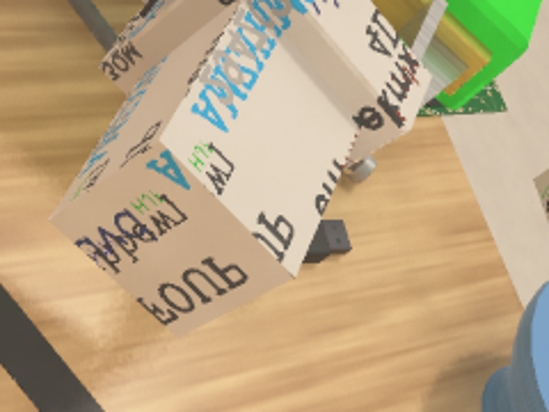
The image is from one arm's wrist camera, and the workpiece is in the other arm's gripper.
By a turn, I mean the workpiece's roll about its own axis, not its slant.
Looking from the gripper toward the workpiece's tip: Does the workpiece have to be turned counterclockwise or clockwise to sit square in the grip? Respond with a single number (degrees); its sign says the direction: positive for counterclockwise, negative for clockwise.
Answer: -9
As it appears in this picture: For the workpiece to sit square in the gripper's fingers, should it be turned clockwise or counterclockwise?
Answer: counterclockwise
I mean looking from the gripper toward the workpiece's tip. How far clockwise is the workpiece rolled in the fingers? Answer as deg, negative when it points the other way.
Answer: -9
